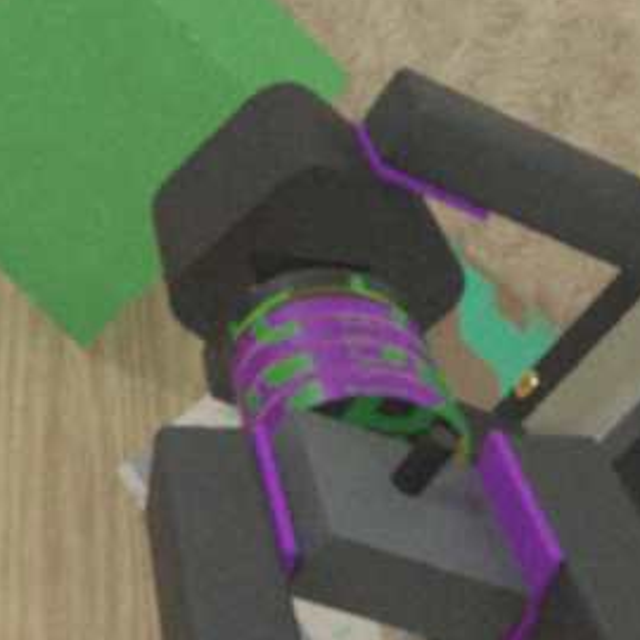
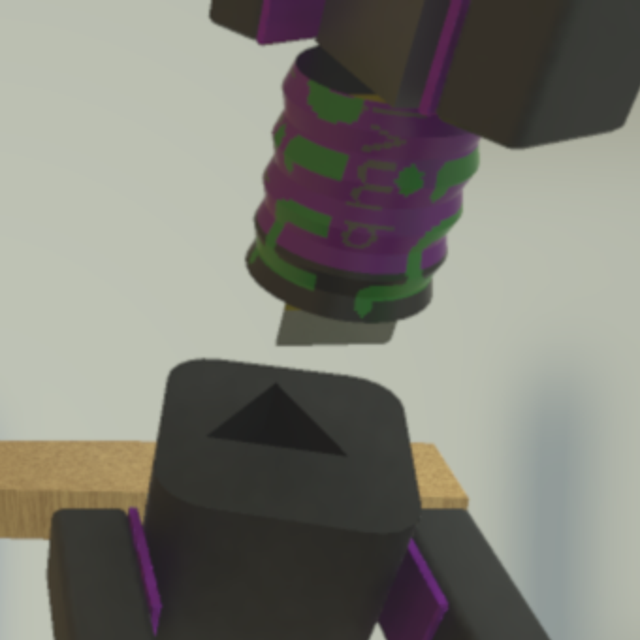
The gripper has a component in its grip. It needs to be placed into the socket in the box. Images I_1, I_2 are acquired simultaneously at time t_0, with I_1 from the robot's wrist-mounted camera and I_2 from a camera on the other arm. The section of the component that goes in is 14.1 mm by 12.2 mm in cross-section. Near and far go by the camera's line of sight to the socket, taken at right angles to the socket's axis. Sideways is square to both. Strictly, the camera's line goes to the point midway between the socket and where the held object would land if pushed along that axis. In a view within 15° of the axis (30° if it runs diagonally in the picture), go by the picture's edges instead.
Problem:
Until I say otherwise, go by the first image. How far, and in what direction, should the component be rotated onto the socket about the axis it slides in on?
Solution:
16.8 degrees clockwise
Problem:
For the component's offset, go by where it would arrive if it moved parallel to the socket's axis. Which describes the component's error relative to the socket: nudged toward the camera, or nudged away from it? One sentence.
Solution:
It's nudged toward the camera.
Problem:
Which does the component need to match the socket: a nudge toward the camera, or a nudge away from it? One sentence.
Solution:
It needs a nudge away from the camera.
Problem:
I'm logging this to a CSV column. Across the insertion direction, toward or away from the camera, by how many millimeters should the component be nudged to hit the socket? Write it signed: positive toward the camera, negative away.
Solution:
-5.4
